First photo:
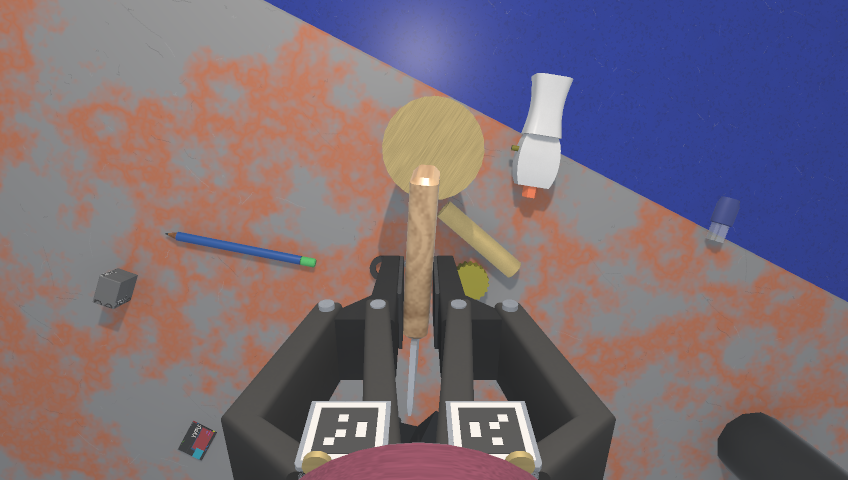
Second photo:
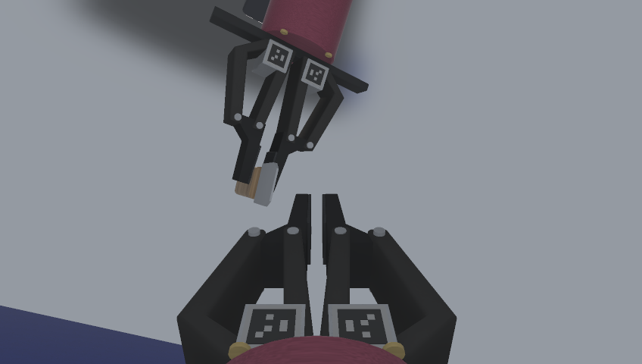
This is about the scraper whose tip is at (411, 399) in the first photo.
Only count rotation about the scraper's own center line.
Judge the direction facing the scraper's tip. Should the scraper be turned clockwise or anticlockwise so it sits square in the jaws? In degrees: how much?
clockwise, 4 deg

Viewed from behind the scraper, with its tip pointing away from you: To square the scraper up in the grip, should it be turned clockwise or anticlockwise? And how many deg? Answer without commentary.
anticlockwise, 4 deg
